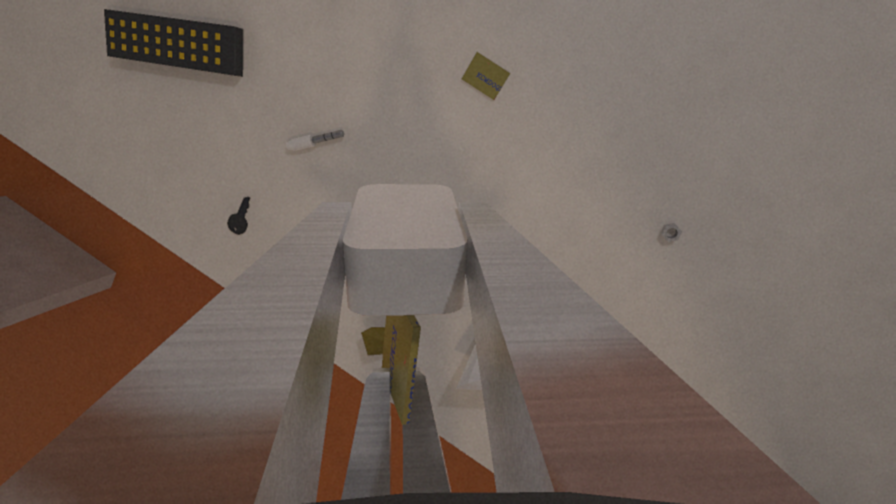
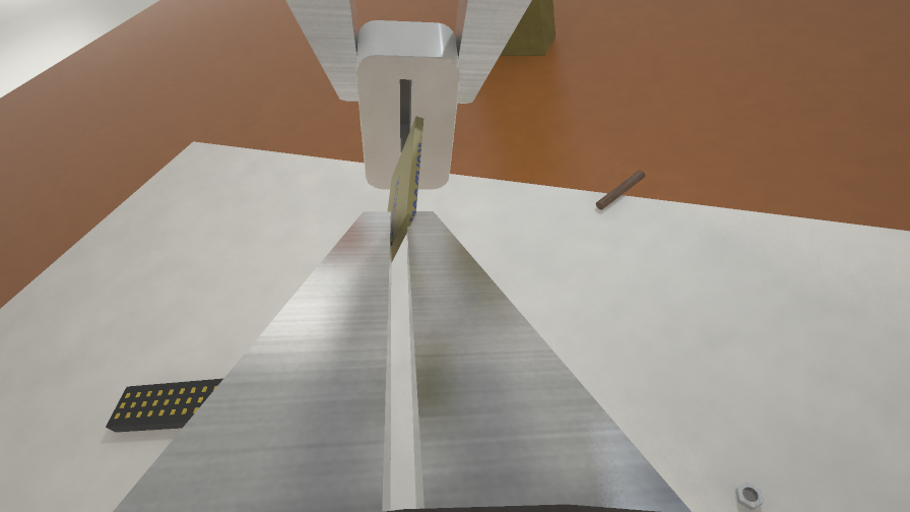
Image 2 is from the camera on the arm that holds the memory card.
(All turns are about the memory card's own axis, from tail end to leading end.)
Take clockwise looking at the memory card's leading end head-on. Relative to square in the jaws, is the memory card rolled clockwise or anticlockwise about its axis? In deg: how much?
anticlockwise, 16.1°
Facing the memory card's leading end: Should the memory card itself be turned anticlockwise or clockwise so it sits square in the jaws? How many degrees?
clockwise, 16.1°
